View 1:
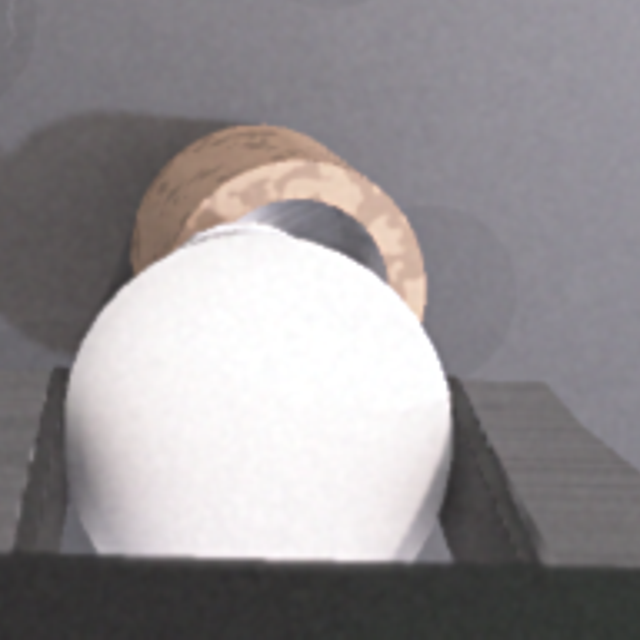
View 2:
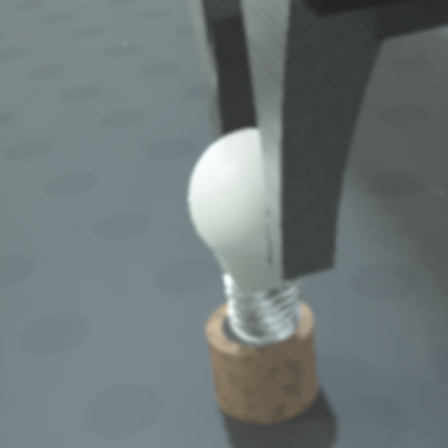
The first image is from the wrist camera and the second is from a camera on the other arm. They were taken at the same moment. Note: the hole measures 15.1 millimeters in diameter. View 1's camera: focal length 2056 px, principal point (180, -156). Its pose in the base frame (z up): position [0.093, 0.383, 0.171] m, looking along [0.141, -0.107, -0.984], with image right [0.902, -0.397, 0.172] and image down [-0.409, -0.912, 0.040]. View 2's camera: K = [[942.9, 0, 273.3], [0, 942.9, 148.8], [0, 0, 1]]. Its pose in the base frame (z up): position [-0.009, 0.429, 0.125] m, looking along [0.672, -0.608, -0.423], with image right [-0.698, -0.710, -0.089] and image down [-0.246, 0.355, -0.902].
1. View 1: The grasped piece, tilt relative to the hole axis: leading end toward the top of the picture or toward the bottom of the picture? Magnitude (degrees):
down, 1 degree

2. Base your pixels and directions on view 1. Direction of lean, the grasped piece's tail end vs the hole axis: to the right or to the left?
left

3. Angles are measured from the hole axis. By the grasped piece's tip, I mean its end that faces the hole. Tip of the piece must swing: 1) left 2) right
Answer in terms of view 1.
1
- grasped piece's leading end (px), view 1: (243, 309)
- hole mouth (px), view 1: (295, 293)
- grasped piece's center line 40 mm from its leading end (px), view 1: (263, 491)
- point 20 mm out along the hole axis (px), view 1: (361, 368)
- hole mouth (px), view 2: (259, 323)
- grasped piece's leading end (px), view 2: (265, 319)
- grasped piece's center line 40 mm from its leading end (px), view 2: (255, 146)
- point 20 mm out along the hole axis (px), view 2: (249, 235)
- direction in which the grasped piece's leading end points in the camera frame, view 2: [0.04, 0.82, 0.57]
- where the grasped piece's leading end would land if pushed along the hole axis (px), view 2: (267, 337)
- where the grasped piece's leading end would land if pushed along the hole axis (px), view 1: (232, 295)
